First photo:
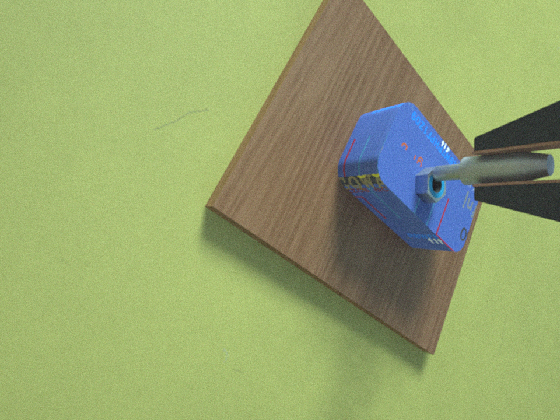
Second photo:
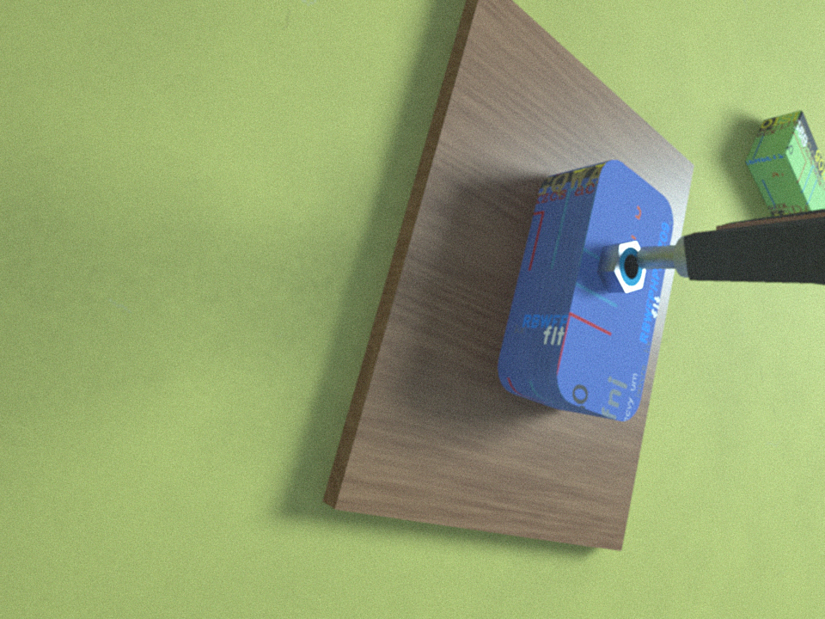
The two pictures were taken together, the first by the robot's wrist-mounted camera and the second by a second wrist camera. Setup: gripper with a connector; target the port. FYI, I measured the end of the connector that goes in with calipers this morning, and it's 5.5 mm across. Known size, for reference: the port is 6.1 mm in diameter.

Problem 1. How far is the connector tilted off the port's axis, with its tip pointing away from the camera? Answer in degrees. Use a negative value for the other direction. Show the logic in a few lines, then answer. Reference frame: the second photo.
Tip at (640, 258)
10 mm back along its center line: (680, 256)
If it were straight, that would be at (680, 254)
The difference has a component of 0.1 px farther from the camera
At about 2.39 px/mm, that's 0.1 / 2.39 = 0.0 mm
Its back end leans asin(0.0 / 10) = 0° that way
Final answer: 0
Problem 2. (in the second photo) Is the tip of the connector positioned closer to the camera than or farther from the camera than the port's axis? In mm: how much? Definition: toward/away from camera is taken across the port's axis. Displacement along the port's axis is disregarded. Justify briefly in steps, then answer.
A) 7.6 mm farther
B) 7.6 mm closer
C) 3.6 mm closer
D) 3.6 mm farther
The second photo: tip at (640, 258), port at (631, 266)
The first photo: tip at (435, 173), port at (436, 184)
Let g be the gap along the axis, d the offset away from the second photo's camera, and s the offset downward in the second photo
s ≈ -1.9 mm
In the second photo it looks 2.2 mm out along the axis: 0.83 g + 0.55 d = 2.2
In the first photo it looks -3.9 mm across the axis (down is positive): -0.98 d + 0.21 s = -3.9
Solving: g = 0.3 mm, d = 3.6 mm
Final answer: D
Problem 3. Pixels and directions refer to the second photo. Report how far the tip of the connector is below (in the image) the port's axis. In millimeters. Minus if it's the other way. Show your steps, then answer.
Tip at (640, 258), port at (631, 266)
Gap along the axis ≈ 0.2 mm
Pushed straight in, it lands at (639, 258)
Its miss has a component of 7.9 px up in the image
Scale that way ≈ 4.16 px/mm
Offset = 7.9 / 4.16 = 1.9 mm
Final answer: -1.9
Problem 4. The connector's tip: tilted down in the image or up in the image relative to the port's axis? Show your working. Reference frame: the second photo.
Tip at (640, 258)
10 mm back along its center line: (680, 256)
If it were straight, that would be at (680, 254)
The difference has a component of 1.9 px down in the image
At about 4.4 px/mm, that's 1.9 / 4.4 = 0.4 mm
Its back end leans asin(0.4 / 10) = 2° that way, so its tip points up in the image
Final answer: up
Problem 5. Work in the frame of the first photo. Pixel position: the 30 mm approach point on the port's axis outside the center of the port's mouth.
(529, 179)
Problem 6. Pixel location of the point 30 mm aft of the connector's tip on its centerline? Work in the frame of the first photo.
(530, 166)
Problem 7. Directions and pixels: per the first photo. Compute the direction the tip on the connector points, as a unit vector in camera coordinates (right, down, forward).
[-0.61, 0.00, 0.79]
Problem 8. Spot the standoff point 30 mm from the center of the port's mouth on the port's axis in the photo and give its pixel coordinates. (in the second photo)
(768, 257)
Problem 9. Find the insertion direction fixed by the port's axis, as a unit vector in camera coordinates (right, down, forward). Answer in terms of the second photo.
[-0.57, 0.00, 0.82]
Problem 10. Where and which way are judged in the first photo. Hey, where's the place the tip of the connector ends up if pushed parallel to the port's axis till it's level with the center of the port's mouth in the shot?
(434, 173)
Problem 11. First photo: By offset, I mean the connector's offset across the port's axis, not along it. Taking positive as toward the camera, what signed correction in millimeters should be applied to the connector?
-1.0 mm
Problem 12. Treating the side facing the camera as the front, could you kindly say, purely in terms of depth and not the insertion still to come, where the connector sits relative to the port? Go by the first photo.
In front of it
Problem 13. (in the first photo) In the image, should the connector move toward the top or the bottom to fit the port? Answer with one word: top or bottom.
bottom
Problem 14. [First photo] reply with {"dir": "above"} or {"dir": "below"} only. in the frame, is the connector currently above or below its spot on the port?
{"dir": "above"}
